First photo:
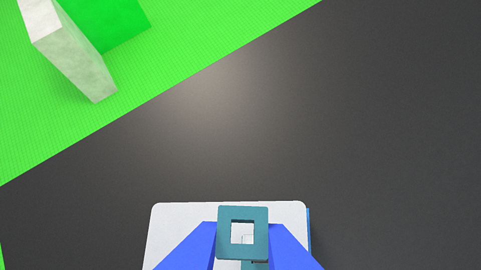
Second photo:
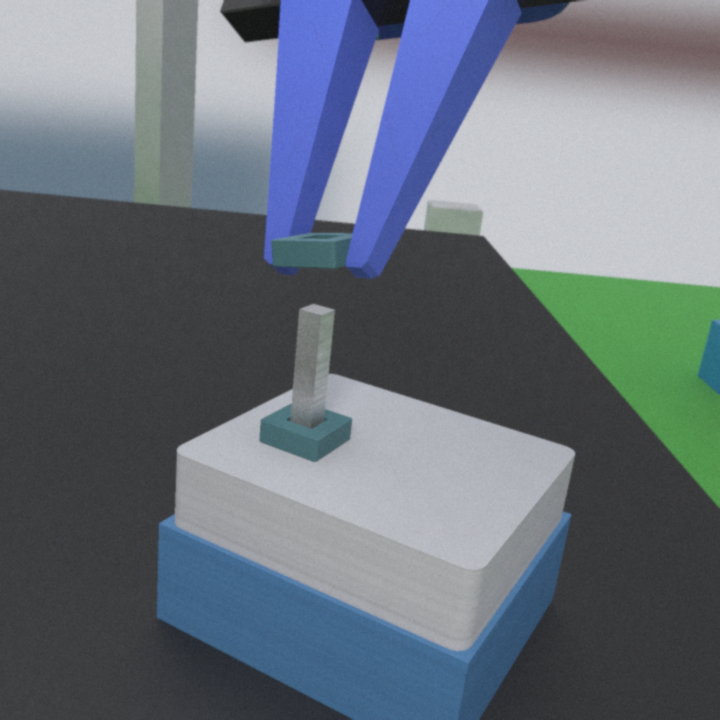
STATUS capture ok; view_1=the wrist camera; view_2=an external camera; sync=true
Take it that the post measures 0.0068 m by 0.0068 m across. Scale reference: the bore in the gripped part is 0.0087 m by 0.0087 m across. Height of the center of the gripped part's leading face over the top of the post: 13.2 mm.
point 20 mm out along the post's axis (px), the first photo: (241, 233)
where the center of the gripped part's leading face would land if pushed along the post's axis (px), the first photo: (247, 240)
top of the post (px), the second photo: (317, 309)
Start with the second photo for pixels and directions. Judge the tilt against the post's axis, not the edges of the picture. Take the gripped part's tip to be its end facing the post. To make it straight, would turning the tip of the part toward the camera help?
No
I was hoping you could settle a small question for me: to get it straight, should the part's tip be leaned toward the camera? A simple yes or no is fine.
No
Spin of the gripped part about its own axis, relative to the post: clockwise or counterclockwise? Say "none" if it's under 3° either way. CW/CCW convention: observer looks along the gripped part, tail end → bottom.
none
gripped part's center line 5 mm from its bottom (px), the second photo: (322, 243)
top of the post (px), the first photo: (250, 243)
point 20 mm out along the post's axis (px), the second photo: (323, 235)
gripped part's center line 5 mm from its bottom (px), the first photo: (242, 232)
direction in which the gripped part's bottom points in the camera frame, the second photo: [0.04, 0.97, 0.24]
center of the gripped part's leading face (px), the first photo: (242, 234)
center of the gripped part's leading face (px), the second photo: (322, 262)
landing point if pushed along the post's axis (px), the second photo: (318, 311)
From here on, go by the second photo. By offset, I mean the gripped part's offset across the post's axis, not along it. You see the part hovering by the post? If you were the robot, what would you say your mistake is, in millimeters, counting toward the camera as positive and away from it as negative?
+1.5 mm
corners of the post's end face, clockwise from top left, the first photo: (242, 234), (258, 235), (258, 251), (241, 251)
